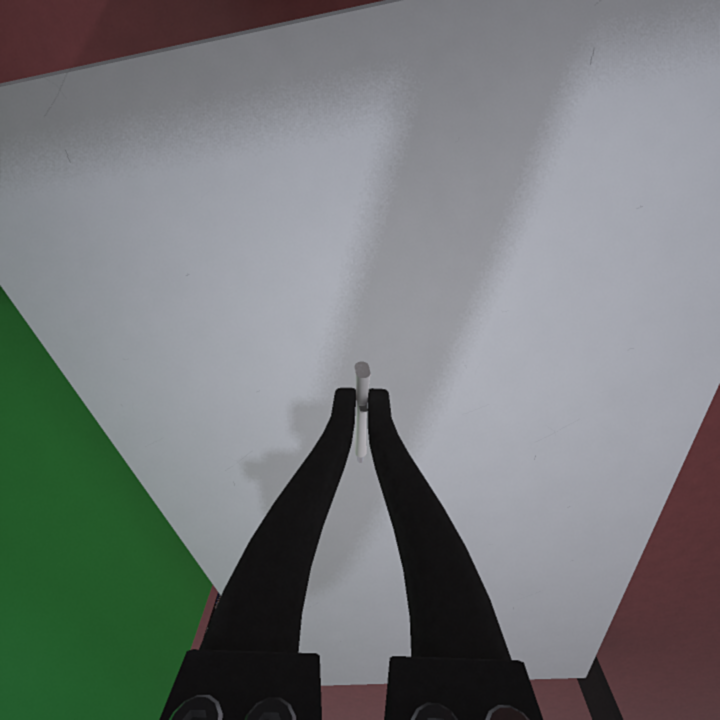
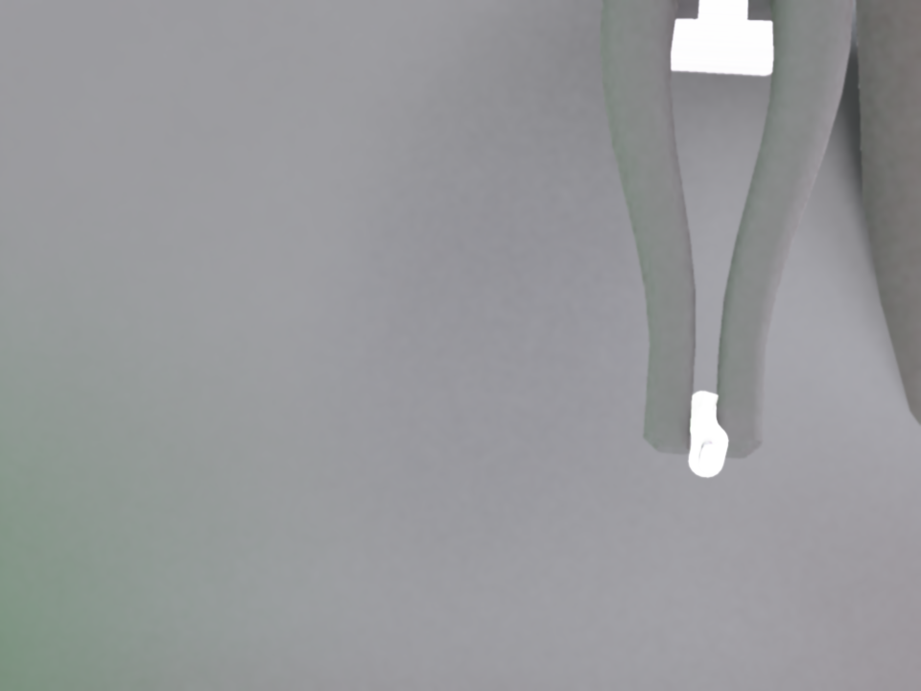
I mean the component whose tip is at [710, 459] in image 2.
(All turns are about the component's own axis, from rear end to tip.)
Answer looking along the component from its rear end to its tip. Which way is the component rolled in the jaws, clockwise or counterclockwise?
Counterclockwise
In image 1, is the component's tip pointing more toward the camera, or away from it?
Away
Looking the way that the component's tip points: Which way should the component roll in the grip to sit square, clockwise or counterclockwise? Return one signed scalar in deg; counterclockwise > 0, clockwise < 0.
-10
